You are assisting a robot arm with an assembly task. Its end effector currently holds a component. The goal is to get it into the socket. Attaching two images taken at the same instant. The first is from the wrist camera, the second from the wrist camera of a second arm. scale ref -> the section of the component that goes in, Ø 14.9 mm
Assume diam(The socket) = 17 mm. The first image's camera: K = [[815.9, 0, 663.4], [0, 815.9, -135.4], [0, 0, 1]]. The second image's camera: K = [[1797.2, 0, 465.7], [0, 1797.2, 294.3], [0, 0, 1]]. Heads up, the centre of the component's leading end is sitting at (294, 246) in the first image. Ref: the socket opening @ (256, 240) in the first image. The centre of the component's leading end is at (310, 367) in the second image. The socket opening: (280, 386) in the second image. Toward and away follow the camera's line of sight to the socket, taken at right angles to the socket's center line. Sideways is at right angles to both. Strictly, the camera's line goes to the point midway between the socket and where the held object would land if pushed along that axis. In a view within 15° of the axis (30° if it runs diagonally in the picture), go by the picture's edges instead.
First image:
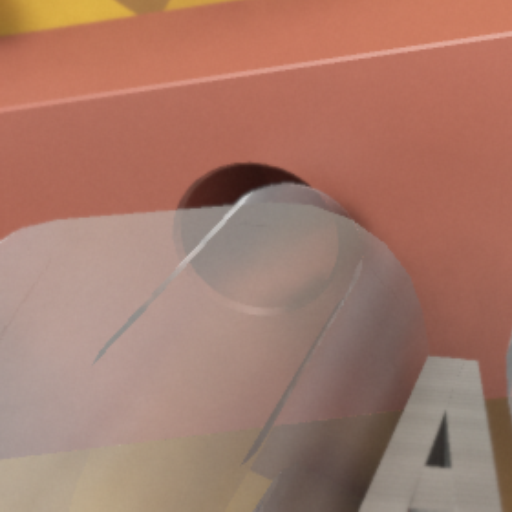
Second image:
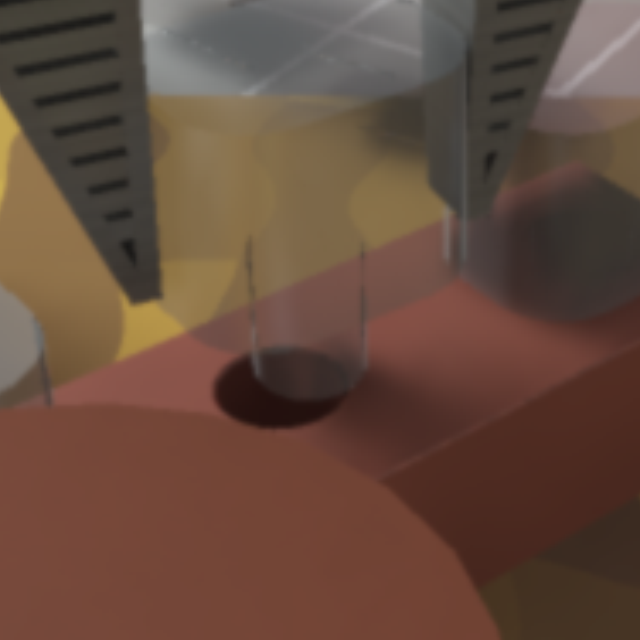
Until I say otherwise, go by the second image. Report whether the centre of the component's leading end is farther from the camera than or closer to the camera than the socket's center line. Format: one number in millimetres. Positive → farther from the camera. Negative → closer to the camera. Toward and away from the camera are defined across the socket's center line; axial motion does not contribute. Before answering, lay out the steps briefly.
The second image: leading end at (310, 367), socket at (280, 386)
The first image: leading end at (294, 246), socket at (256, 240)
Let g be the gap along the axis, d the offset away from the second image's camera, and s the offset to the right in the second image
s ≈ 4.1 mm
In the second image it looks 2.3 mm out along the axis: 0.79 g + 0.62 d - 0.01 s = 2.3
In the first image it looks -1.5 mm out along the axis: 0.68 g - 0.71 d - 0.2 s = -1.5
Solving: g = 1.3 mm, d = 2.2 mm
=> 2.2
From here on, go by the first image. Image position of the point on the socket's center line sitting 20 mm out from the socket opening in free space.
(130, 394)
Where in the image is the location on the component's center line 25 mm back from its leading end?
(135, 460)
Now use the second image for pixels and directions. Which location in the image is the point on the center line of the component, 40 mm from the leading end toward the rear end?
(298, 103)
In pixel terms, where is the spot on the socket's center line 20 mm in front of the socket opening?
(273, 261)
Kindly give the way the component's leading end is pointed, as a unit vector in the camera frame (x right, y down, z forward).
[-0.01, 0.82, 0.58]
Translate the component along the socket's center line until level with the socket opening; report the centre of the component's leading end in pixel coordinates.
(311, 374)
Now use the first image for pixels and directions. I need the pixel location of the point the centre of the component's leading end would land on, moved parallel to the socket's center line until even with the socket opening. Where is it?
(300, 238)
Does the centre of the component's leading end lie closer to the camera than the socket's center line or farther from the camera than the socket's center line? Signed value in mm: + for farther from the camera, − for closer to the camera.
-3.1
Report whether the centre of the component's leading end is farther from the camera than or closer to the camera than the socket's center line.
closer
